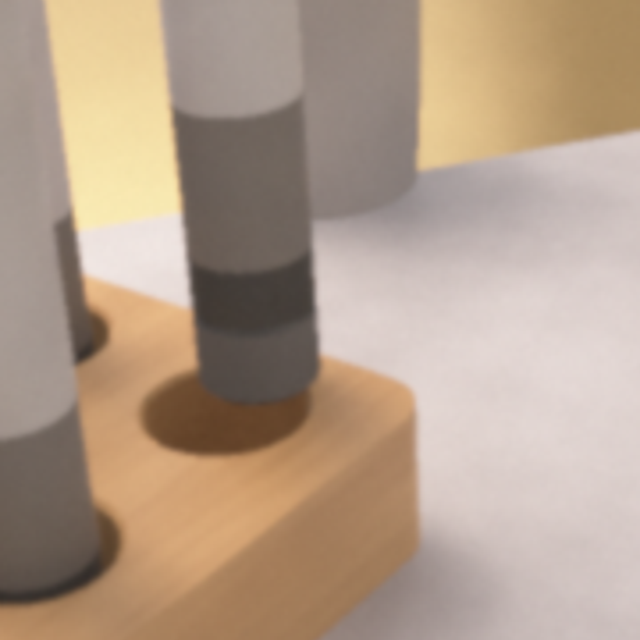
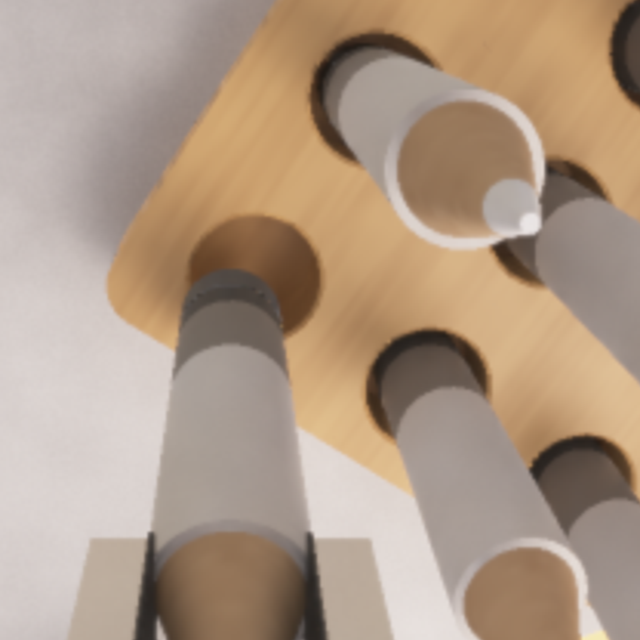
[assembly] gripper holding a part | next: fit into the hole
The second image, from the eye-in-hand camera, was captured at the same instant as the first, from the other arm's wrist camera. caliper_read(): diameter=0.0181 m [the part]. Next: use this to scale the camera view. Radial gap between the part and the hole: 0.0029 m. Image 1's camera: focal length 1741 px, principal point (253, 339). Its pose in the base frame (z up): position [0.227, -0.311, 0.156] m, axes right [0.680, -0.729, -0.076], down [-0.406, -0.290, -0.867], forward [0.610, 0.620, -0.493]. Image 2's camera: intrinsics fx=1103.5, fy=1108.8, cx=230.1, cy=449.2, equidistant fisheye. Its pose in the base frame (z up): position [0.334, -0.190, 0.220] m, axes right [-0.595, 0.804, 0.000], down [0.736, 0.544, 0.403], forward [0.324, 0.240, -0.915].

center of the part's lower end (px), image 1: (260, 375)
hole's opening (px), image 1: (225, 407)
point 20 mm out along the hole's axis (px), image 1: (213, 285)
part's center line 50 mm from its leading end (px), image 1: (232, 52)
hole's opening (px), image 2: (255, 280)
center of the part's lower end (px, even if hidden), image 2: (230, 315)
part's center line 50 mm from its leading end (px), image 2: (230, 418)
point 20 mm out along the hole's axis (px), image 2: (257, 311)
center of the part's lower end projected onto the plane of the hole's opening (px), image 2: (230, 312)
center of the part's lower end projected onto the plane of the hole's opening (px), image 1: (260, 385)
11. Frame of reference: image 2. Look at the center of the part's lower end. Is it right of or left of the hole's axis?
left
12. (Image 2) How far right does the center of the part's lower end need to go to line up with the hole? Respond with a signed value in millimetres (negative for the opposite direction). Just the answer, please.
4.7
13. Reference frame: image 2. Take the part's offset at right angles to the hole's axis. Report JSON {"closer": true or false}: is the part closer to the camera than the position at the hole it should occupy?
{"closer": false}
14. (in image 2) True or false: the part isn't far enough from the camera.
False
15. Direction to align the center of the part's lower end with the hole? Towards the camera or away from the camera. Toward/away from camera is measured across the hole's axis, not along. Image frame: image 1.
towards
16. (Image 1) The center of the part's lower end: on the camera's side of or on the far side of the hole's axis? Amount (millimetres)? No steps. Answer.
far side, 5.4 mm
